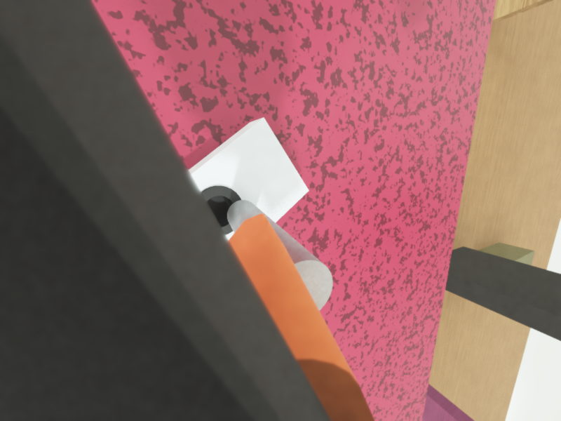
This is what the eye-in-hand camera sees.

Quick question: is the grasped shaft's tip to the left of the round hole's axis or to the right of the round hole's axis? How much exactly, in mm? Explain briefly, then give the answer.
Leading end at [242, 215], round hole at [219, 211]
Gap along the axis ≈ 4.7 mm
Pushed straight in, it lands at [240, 213]
Its miss has a component of 20.7 px to the right
Scale that way ≈ 1.68 px/mm
Offset = 20.7 / 1.68 = 12.3 mm
=> right, 12.3 mm
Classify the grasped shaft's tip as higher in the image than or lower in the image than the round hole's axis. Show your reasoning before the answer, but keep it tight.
Leading end at [242, 215], round hole at [219, 211]
Gap along the axis ≈ 4.7 mm
Pushed straight in, it lands at [240, 213]
Its miss has a component of 3.8 px toward the bottom of the picture
Scale that way ≈ 1.66 px/mm
Offset = 3.8 / 1.66 = 2.3 mm
=> lower
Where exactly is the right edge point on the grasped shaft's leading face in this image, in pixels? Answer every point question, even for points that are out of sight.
[257, 213]
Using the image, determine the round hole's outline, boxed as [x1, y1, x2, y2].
[202, 195, 235, 227]
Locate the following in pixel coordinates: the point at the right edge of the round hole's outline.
[235, 210]
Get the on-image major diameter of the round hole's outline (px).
33 px
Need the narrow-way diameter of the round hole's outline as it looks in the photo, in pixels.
31 px
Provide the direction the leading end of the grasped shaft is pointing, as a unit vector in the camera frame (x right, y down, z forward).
[-0.35, -0.24, 0.91]
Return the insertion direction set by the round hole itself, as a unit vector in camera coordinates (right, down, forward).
[-0.48, -0.19, 0.86]
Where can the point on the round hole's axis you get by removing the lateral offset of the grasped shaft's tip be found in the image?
[221, 213]
